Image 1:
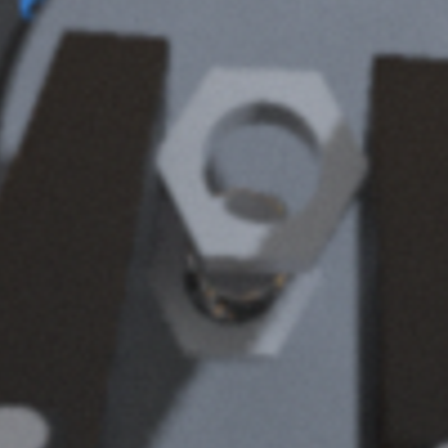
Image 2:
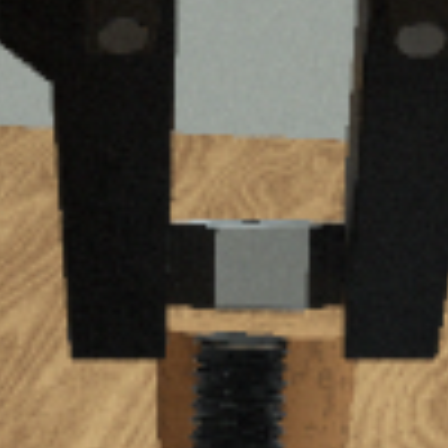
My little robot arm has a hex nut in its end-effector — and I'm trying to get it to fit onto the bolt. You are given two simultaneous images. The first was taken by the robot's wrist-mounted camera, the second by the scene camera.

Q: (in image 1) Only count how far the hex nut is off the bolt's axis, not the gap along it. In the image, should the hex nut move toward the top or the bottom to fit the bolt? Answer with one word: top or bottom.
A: bottom
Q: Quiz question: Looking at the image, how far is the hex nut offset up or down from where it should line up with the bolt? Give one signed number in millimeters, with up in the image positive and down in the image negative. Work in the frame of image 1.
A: +5.1 mm
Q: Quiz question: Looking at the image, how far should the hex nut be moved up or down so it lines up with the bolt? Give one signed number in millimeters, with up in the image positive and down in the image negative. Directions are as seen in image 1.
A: -5.1 mm
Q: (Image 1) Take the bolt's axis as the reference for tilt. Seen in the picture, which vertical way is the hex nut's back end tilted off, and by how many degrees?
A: Up, 3°
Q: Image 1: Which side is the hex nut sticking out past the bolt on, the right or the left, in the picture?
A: right
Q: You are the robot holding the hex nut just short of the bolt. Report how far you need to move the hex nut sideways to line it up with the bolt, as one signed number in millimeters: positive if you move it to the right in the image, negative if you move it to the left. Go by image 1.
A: -1.7 mm
